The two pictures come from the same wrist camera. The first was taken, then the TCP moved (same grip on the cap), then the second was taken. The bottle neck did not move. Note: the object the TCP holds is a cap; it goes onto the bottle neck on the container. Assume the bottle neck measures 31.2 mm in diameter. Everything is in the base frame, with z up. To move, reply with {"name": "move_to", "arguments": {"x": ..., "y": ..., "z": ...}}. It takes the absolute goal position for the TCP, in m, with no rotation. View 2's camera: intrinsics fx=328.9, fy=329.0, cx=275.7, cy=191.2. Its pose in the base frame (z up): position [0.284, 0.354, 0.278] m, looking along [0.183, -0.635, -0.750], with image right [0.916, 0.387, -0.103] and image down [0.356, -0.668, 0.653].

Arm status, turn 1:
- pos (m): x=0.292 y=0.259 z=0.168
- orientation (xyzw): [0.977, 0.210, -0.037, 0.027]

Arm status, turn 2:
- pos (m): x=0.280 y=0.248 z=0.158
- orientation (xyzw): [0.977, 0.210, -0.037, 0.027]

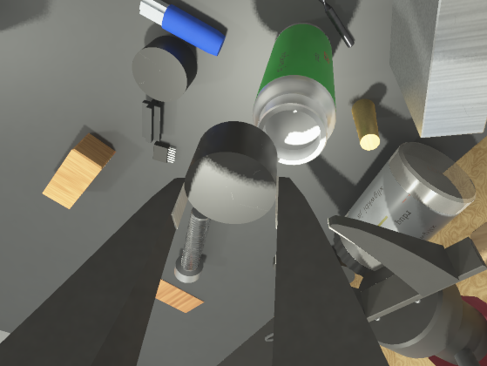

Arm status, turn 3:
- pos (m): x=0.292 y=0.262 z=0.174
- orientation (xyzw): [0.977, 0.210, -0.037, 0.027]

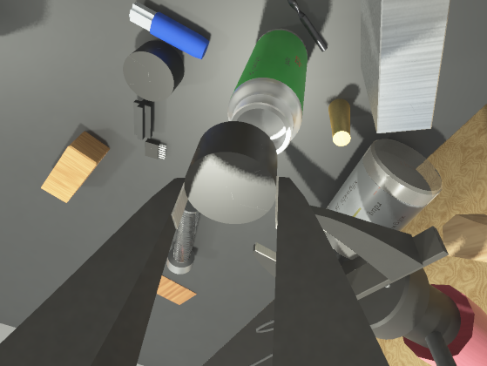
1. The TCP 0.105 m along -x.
{"name": "move_to", "arguments": {"x": 0.187, "y": 0.262, "z": 0.174}}

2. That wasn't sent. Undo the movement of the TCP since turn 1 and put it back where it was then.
{"name": "move_to", "arguments": {"x": 0.292, "y": 0.259, "z": 0.168}}
